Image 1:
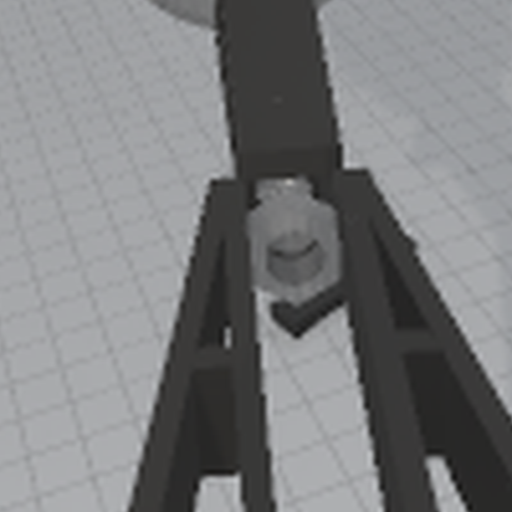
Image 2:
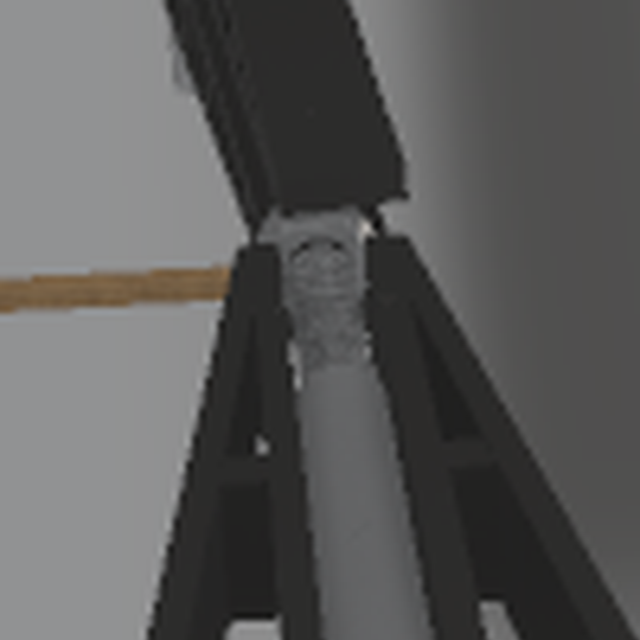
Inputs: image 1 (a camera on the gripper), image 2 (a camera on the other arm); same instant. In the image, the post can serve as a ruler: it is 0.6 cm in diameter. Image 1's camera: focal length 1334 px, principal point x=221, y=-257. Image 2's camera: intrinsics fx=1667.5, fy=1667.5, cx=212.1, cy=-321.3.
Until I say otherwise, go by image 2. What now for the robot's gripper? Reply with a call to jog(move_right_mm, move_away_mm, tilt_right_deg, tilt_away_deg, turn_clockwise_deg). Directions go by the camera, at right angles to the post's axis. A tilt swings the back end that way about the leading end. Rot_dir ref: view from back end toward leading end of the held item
jog(0.0, 0.0, 0, 0, 0)
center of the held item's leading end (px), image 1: x=290, y=232
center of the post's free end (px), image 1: x=290, y=230
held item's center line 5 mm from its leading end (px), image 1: x=294, y=258
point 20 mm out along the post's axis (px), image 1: x=308, y=343
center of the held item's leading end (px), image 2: x=319, y=270
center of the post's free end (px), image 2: x=320, y=272
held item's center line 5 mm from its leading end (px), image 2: x=314, y=237
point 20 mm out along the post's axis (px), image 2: x=302, y=150
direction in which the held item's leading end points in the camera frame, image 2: [0.03, 0.27, -0.96]
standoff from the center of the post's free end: 0.4 mm
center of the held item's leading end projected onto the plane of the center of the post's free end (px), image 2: x=320, y=273
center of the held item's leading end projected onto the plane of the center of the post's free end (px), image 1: x=290, y=230
